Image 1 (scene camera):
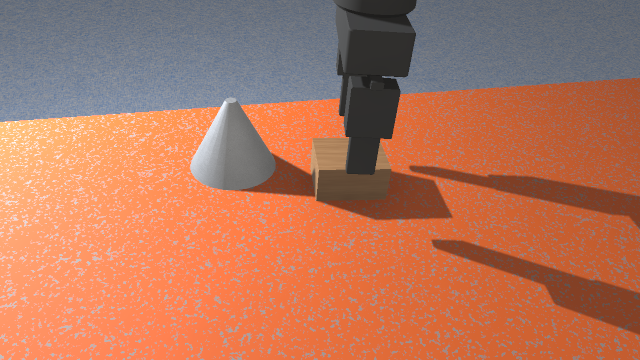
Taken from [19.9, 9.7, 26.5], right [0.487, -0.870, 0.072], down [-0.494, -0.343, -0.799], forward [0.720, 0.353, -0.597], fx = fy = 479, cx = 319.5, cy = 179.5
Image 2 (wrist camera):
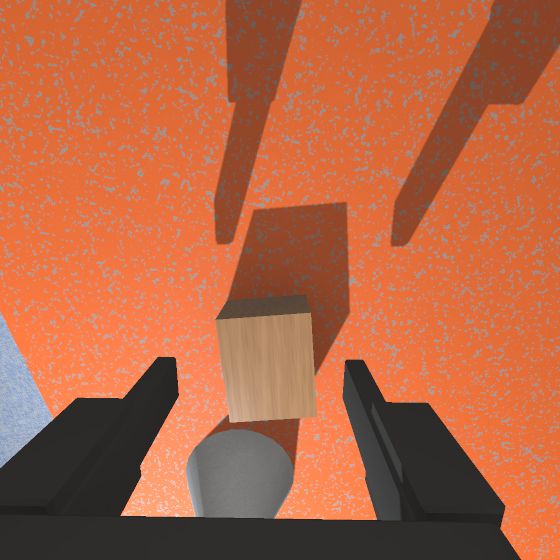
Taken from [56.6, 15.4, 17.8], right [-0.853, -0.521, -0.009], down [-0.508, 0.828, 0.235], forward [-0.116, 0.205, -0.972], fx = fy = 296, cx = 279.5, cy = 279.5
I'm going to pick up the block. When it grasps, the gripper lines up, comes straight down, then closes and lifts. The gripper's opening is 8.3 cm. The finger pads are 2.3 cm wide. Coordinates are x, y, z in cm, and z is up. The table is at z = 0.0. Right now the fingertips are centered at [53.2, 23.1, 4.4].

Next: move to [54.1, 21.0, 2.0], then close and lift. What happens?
It's held firmly, and lifts cleanly.

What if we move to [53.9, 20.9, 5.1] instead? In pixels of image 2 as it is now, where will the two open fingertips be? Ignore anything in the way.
[181, 341] and [360, 344]

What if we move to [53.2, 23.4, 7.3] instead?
[151, 419] and [352, 422]

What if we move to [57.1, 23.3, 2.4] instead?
[127, 327] and [276, 329]
